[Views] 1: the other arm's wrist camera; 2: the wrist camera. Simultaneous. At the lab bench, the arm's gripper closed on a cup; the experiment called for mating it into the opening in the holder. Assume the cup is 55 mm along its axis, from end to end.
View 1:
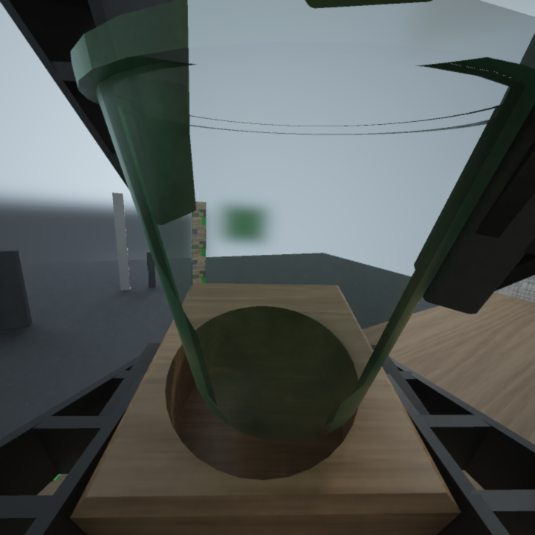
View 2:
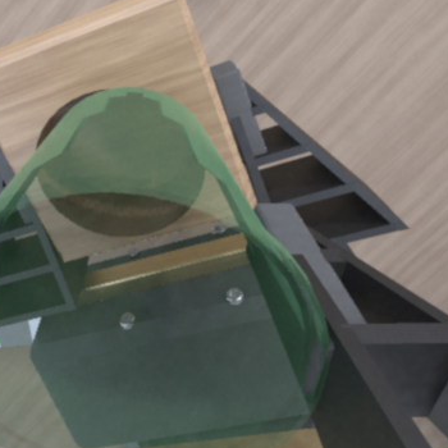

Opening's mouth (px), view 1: [263, 362]
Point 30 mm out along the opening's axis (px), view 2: [109, 245]

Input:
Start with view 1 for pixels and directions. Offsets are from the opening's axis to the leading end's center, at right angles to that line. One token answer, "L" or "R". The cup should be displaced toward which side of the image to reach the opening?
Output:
L

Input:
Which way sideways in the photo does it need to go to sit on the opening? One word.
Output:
left
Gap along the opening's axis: 2.8 mm
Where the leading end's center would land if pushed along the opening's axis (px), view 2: [130, 157]

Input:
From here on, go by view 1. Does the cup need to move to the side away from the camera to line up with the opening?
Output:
No

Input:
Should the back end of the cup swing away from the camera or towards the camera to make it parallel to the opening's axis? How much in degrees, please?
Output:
Towards, 1 degree
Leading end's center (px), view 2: [129, 163]

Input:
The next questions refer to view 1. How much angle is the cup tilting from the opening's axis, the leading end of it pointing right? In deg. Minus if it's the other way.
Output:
0
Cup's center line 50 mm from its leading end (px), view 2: [117, 331]
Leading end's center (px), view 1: [279, 348]
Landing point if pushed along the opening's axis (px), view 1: [278, 356]
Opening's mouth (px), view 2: [118, 168]
